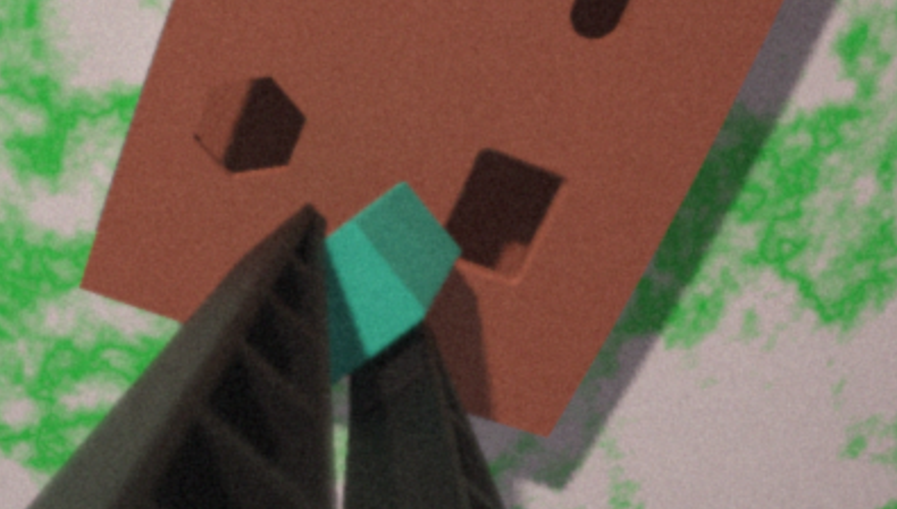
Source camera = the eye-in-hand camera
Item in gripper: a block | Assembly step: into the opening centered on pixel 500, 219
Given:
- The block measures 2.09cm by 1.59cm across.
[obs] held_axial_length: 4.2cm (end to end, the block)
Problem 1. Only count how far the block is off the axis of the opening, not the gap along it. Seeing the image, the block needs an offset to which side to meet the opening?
The right
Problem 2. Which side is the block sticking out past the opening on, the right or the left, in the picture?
left
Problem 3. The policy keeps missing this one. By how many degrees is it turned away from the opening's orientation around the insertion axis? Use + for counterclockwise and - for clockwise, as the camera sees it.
-27°
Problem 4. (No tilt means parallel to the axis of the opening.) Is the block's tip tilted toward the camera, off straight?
No.
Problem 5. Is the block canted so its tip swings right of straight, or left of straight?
Right
